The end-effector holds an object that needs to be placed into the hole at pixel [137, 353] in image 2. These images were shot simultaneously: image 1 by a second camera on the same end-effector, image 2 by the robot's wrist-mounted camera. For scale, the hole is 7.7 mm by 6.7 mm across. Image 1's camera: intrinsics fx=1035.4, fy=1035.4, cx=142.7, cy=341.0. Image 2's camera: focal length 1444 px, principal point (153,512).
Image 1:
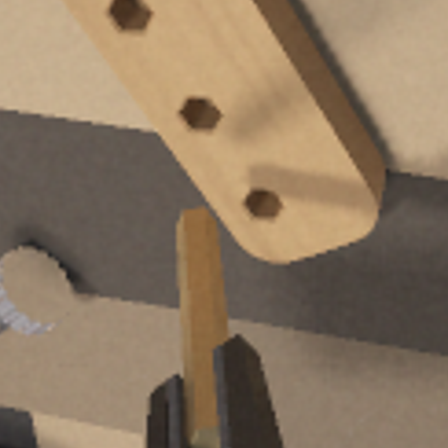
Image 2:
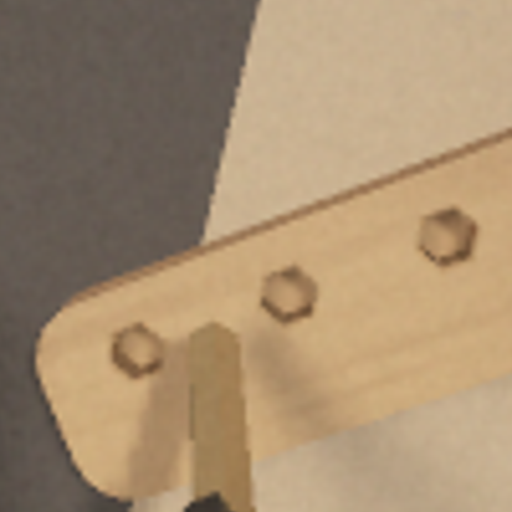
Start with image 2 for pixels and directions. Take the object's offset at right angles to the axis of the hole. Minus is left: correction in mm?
-11.5 mm
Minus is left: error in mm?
11.5 mm
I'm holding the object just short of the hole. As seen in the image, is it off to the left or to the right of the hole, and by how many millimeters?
To the right, 11.5 mm
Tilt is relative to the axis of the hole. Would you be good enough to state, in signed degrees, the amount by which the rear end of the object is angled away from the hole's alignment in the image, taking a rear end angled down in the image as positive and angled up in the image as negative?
+18°
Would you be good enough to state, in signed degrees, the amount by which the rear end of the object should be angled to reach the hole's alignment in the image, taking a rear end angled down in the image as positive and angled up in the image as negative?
-18°
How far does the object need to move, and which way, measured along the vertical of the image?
5.7 mm toward the bottom
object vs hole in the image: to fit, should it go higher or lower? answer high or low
low
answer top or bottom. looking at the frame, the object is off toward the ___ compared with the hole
top
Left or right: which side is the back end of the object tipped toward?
Right
